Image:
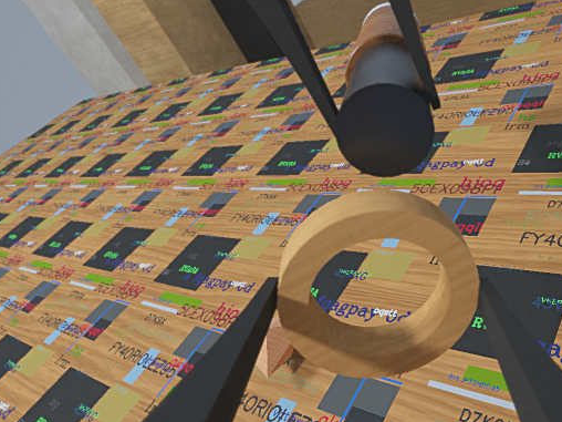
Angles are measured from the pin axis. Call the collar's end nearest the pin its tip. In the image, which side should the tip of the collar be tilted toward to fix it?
Right
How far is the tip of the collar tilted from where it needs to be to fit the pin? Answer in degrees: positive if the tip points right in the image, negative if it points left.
-9°
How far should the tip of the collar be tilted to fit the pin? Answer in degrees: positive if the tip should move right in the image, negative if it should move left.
+9°
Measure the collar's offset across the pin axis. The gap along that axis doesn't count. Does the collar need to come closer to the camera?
Yes.
